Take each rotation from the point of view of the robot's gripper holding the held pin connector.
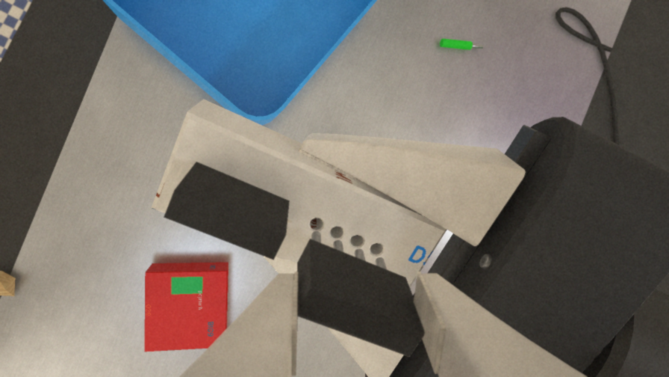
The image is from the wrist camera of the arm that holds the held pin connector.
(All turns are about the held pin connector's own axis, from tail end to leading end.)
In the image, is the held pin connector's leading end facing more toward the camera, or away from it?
Away

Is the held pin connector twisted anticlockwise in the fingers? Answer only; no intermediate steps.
No
